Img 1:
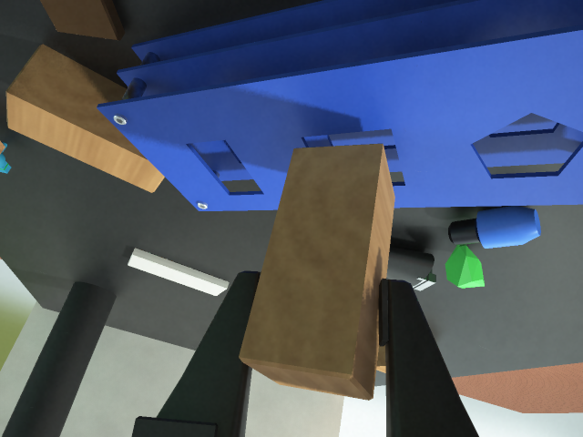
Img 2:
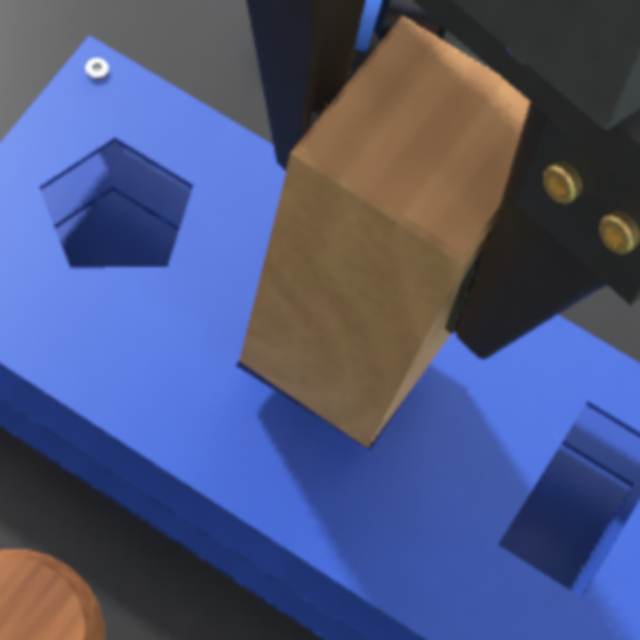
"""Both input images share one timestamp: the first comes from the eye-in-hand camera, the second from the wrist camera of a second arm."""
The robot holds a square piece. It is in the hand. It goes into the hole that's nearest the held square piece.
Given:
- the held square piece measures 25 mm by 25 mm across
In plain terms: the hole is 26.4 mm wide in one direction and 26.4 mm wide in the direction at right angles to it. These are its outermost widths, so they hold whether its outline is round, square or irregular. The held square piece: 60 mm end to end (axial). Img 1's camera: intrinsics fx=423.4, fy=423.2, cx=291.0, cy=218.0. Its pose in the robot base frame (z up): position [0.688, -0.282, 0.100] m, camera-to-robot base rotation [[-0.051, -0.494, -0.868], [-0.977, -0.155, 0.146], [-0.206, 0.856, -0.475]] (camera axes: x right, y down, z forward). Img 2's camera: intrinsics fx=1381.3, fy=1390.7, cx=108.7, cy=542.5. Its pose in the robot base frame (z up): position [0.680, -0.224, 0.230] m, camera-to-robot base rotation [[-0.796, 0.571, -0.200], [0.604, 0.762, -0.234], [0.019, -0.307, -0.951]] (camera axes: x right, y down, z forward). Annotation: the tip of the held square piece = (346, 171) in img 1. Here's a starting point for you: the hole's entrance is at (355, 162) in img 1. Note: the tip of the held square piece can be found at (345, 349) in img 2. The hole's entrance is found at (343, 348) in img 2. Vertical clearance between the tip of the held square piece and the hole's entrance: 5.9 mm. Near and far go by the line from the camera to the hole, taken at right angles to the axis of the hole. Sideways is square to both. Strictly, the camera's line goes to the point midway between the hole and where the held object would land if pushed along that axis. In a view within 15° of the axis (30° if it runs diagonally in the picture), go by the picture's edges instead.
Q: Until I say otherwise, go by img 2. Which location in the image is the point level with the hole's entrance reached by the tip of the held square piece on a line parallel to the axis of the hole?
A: (338, 364)

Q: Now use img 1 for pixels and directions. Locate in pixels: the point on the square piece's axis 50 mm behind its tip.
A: (316, 339)

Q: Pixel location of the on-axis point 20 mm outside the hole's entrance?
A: (345, 218)

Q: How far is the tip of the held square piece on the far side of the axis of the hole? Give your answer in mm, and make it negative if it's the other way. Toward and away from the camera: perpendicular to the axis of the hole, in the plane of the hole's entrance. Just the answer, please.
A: -2.5

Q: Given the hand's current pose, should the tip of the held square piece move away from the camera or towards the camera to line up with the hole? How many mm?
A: away, 2.5 mm

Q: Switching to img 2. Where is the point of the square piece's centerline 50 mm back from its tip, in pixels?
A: (415, 177)

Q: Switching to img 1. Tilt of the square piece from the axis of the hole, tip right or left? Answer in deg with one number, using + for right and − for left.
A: 0

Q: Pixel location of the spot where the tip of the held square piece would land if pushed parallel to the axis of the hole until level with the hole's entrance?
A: (349, 156)

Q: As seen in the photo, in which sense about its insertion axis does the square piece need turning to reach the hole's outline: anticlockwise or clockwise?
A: anticlockwise

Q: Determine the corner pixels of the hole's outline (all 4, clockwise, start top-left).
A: (300, 137), (391, 128), (405, 185), (326, 188)

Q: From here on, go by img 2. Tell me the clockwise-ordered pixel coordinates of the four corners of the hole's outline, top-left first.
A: (318, 250), (451, 330), (370, 450), (235, 365)

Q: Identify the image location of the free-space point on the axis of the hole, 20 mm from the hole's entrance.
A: (367, 290)

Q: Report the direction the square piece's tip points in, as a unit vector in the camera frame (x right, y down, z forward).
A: [-0.02, 0.30, 0.95]

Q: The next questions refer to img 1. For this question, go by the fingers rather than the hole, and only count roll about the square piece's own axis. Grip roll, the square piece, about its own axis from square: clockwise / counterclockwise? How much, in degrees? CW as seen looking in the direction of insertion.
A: counterclockwise, 16°
